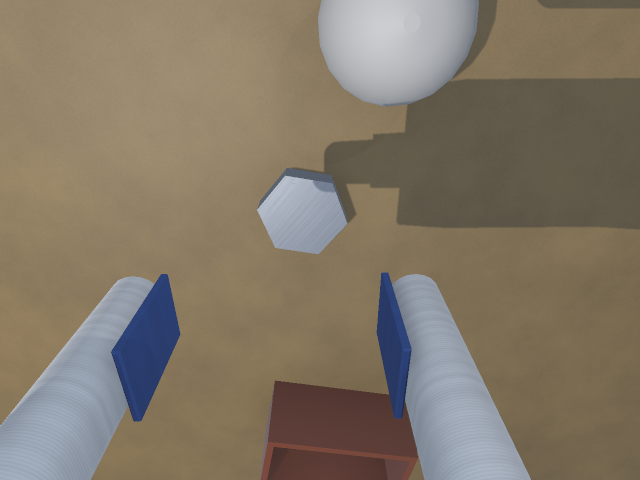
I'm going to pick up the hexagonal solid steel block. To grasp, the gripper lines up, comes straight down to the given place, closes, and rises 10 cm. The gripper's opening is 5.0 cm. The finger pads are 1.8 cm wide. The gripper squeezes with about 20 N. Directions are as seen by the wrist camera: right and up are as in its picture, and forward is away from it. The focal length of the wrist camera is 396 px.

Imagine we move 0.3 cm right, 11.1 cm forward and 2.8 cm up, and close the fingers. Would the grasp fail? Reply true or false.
false

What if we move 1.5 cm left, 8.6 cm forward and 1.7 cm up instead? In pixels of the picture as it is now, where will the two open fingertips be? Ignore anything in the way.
[210, 238] and [318, 237]

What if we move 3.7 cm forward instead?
[214, 287] and [362, 285]

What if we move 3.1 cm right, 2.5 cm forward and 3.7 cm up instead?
[305, 170] and [466, 169]

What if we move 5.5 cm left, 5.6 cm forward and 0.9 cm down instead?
[86, 304] and [216, 303]

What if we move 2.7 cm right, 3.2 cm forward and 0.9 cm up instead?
[294, 260] and [448, 259]

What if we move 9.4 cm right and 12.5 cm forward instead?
[424, 268] and [513, 267]

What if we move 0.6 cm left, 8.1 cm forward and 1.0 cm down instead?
[226, 296] and [337, 295]
